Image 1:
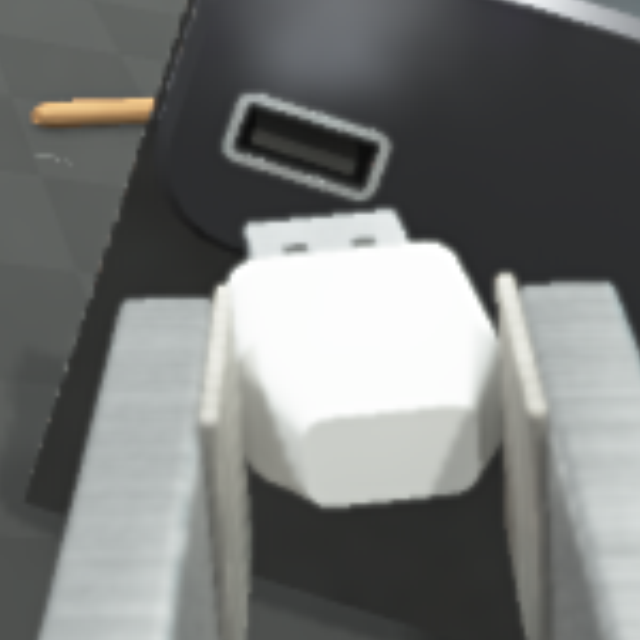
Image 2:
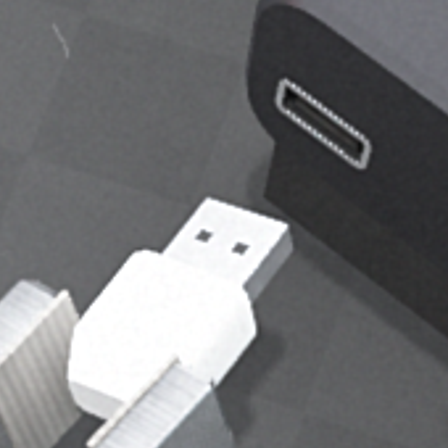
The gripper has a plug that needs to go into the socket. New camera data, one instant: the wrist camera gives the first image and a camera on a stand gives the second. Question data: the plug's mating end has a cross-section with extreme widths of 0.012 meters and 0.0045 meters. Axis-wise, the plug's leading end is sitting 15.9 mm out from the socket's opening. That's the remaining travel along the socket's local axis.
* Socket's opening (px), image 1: [306, 146]
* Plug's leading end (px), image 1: [321, 243]
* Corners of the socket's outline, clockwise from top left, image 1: [248, 100], [382, 143], [364, 193], [231, 150]
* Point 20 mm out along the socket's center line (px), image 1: [304, 250]
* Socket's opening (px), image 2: [322, 124]
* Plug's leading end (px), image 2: [250, 223]
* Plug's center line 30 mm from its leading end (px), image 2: [112, 398]
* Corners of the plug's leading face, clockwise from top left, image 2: [207, 196], [289, 223], [294, 249], [213, 222]
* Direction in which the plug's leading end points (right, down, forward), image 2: [0.58, -0.75, 0.32]
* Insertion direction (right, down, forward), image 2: [0.66, -0.72, 0.21]
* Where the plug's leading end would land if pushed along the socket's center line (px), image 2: [332, 136]
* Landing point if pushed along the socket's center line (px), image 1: [321, 161]
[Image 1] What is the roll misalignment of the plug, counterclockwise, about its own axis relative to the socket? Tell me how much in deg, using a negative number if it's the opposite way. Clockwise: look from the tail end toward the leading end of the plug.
22
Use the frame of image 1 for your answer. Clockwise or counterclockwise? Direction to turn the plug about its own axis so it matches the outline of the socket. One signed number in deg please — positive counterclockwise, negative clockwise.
-22
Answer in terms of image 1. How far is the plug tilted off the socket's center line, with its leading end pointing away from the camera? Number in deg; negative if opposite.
3
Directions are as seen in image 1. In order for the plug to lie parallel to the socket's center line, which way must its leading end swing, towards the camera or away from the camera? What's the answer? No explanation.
Towards
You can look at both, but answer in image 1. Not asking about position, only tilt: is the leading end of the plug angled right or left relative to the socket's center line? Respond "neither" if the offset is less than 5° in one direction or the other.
Left
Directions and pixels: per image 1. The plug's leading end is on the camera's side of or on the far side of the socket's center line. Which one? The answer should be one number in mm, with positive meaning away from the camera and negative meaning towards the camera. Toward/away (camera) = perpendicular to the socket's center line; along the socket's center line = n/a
1.4
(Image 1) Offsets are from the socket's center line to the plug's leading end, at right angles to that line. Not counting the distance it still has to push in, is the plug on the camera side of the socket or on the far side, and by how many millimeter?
On the far side, 1.4 mm.
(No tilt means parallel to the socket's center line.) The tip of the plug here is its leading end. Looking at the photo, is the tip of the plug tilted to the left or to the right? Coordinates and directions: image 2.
To the left.
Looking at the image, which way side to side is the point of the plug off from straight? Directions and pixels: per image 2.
Left
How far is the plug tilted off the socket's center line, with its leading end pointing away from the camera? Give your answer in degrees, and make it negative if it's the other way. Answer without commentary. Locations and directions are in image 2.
7
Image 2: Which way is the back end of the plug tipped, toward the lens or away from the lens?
Toward the lens
